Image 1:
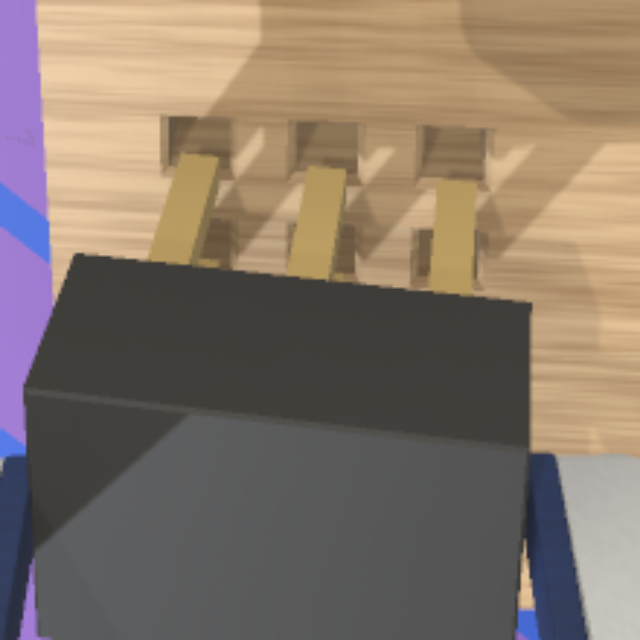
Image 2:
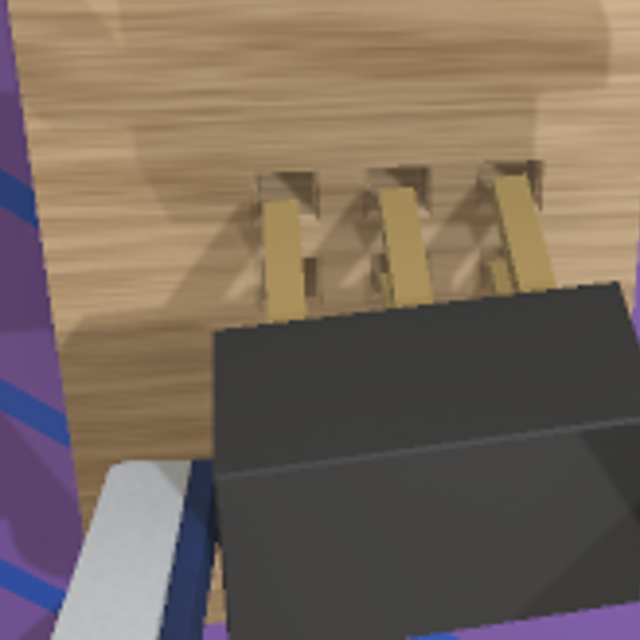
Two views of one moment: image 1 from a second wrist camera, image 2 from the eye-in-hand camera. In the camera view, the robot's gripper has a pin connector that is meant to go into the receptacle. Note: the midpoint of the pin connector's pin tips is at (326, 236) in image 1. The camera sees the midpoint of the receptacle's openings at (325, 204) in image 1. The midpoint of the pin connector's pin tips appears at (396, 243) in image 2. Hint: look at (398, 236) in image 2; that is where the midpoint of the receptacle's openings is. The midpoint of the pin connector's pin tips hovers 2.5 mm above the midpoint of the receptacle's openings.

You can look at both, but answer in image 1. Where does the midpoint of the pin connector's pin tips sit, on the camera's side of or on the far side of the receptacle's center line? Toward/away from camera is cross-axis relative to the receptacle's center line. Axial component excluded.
Far side
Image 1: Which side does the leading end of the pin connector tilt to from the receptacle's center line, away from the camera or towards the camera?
Away
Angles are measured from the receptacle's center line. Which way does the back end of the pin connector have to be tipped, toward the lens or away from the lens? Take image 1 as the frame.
Away from the lens
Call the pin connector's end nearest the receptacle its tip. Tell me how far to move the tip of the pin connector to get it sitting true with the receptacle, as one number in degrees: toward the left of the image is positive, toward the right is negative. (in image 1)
5°
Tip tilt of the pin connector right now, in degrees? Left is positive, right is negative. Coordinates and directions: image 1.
-5°
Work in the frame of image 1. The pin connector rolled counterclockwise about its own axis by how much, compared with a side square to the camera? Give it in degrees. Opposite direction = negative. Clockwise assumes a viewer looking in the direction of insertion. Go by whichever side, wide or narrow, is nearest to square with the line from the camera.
7
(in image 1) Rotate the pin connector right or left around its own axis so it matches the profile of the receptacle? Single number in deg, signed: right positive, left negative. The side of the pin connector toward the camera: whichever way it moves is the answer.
0
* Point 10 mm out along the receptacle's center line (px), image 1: (320, 284)
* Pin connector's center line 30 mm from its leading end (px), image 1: (277, 512)
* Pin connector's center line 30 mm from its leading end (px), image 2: (436, 509)
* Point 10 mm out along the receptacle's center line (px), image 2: (401, 310)
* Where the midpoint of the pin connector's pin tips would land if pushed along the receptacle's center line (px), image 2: (395, 225)
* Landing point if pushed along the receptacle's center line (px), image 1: (327, 216)
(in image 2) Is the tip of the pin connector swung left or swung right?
It's swung left.
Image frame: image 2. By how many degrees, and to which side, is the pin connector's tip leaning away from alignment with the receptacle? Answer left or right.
5 degrees, left
